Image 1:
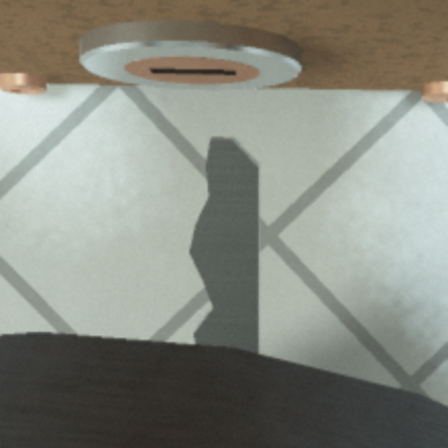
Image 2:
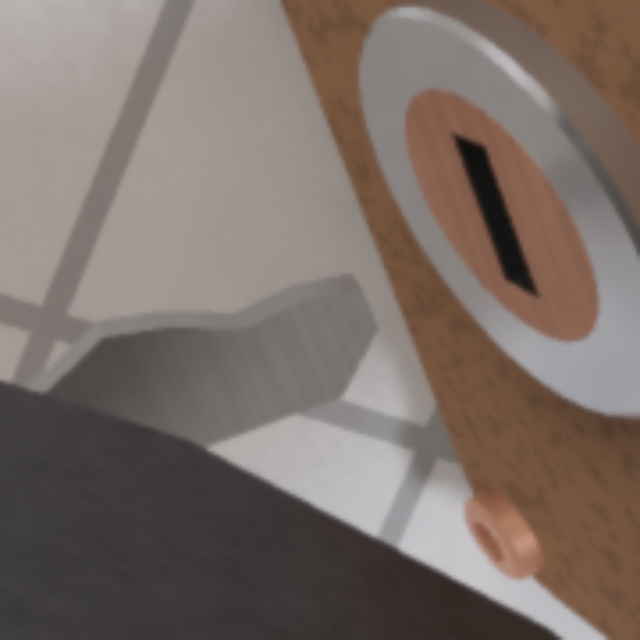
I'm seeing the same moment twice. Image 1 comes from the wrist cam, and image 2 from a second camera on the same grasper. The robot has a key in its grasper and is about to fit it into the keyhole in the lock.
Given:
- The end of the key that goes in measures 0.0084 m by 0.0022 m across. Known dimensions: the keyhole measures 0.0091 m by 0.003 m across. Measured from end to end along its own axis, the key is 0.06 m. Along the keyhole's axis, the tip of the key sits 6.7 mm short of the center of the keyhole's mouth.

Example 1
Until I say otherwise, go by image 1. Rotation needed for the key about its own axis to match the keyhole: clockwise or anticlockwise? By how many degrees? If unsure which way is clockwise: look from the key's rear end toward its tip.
3° clockwise
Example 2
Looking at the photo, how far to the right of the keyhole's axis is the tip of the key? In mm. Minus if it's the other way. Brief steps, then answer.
Tip at (222, 138), keyhole at (193, 71)
Gap along the axis ≈ 6.7 mm
Pushed straight in, it lands at (222, 78)
Its miss has a component of 29.0 px to the right
Scale that way ≈ 9.2 px/mm
Offset = 29.0 / 9.2 = 3.2 mm
Answer: 3.2
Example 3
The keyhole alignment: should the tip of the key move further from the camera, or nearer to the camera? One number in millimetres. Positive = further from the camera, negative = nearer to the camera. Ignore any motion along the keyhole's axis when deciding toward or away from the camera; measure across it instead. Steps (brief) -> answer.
Image 1: tip at (222, 138), keyhole at (193, 71)
Image 2: tip at (364, 300), keyhole at (496, 215)
Let g be the gap along the axis, d the offset away from image 1's camera, and s the offset to the right in image 1
s ≈ 3.2 mm
In image 1 it looks 7.2 mm out along the axis: 0.98 g + 0.19 d = 7.2
In image 2 it looks 0.7 mm across the axis (down is positive): -0.58 d + 0.82 s = 0.7
Solving: g = 6.7 mm, d = 3.3 mm
Answer: -3.3
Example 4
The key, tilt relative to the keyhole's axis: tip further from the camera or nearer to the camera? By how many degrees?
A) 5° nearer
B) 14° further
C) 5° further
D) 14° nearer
D
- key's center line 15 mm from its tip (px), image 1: (223, 264)
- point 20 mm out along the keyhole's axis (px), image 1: (193, 257)
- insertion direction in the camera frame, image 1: [0.01, -1.00, -0.07]
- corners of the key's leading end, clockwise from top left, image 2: (350, 272), (362, 288), (378, 329), (367, 312)
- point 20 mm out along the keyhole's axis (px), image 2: (151, 400)
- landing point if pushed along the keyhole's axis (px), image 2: (472, 242)
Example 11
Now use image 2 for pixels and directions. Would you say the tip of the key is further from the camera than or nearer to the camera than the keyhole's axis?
further
